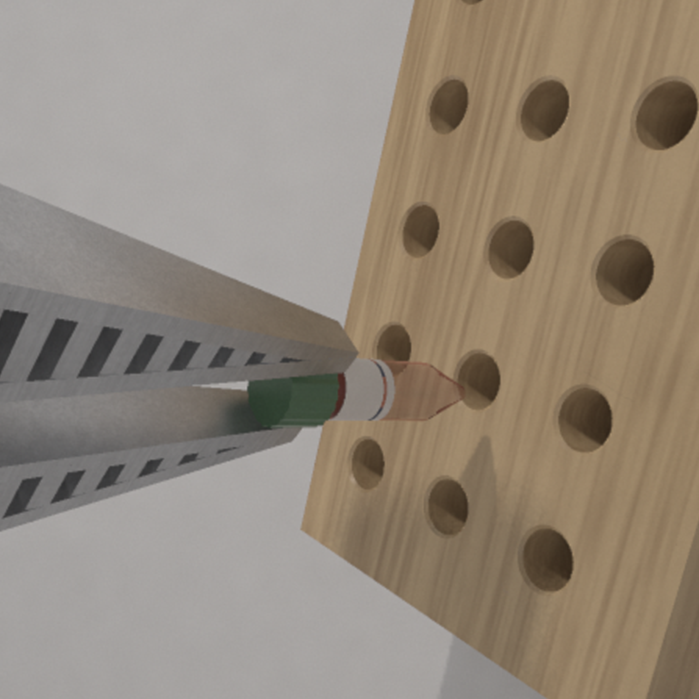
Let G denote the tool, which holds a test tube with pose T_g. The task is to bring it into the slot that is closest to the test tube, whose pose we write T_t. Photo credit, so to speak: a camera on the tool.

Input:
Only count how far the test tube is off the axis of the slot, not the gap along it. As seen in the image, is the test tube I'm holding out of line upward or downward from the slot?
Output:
downward
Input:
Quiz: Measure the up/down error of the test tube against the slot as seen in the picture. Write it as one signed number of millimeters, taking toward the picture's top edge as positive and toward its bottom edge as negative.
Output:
-2.1 mm
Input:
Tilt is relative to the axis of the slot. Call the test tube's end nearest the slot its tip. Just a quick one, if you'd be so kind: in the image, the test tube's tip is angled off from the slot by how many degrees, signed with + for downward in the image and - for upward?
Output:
-2°
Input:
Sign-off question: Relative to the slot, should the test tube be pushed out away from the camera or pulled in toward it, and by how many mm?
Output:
Out away from the camera, 4.0 mm
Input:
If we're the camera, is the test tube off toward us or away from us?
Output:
toward us
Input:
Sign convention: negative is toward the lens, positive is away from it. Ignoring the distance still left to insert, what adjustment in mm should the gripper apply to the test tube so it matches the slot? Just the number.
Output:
4.0
